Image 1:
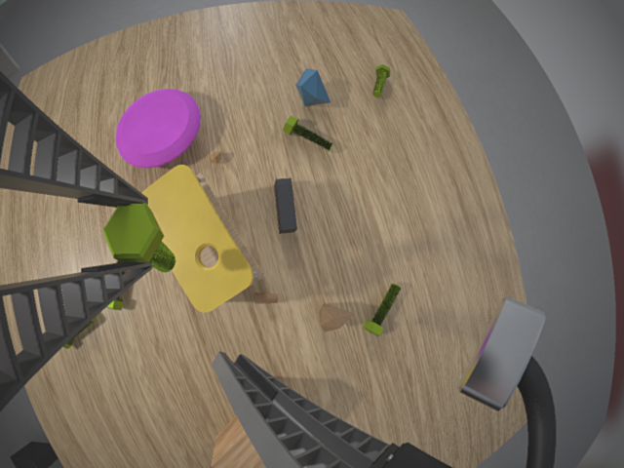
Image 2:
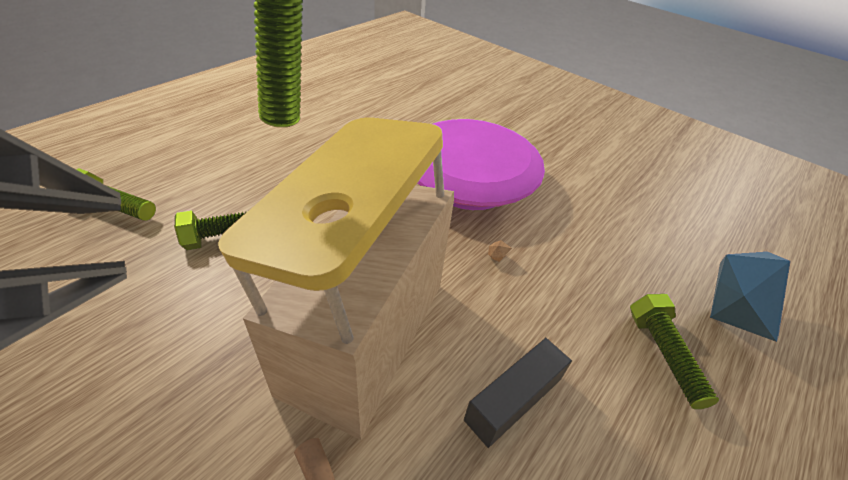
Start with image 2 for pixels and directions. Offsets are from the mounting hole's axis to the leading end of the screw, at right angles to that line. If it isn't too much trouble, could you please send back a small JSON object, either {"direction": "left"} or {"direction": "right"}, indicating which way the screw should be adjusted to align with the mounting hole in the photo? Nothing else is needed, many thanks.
{"direction": "right"}
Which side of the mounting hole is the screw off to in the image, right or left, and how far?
Left, 7.7 mm
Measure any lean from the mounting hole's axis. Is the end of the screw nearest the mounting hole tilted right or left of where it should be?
left
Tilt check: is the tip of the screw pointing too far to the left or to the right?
left
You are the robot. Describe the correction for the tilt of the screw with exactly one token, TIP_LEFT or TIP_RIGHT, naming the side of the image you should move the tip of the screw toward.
TIP_RIGHT
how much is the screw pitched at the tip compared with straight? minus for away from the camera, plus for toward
-9°
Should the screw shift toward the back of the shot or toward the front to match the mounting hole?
Toward the front
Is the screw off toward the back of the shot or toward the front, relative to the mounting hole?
Toward the back
